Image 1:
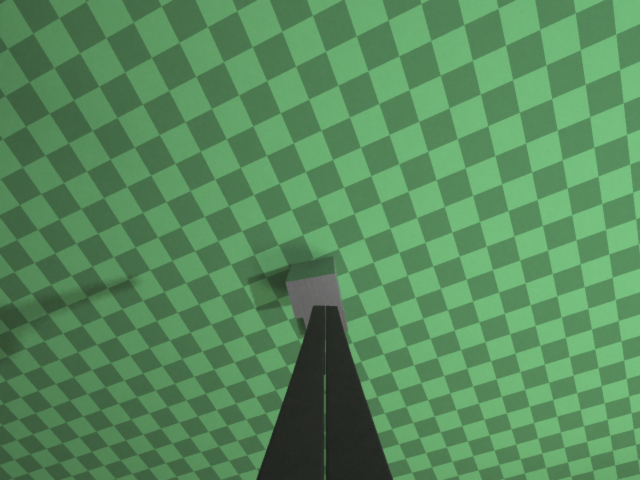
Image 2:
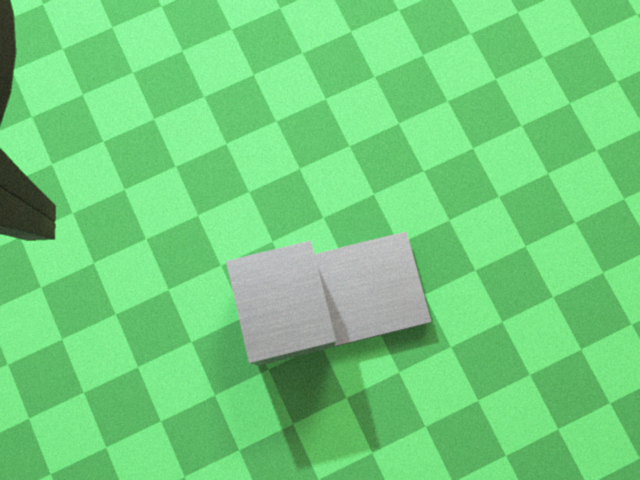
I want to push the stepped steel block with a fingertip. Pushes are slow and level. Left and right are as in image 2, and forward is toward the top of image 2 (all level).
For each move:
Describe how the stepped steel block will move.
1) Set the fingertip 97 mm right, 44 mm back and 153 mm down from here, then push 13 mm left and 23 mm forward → It slides along with almost no turn.
